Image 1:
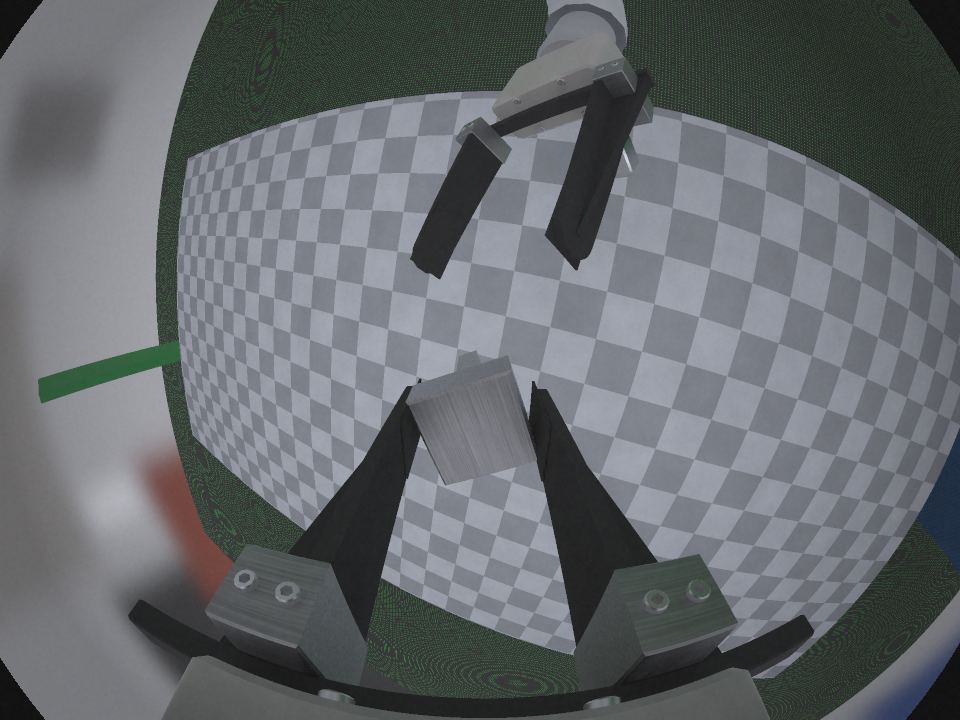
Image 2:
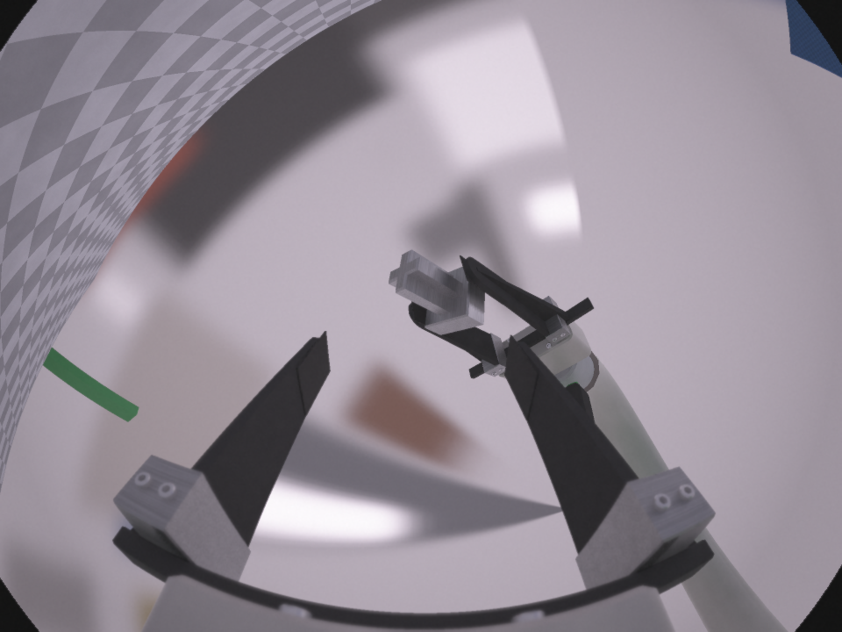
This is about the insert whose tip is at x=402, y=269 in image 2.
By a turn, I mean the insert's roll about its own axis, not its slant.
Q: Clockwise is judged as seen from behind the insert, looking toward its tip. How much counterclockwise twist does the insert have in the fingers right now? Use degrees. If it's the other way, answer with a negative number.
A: 20.0
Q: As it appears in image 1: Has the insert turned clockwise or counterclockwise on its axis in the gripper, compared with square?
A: Counterclockwise
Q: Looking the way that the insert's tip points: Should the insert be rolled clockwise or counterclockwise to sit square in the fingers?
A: Clockwise
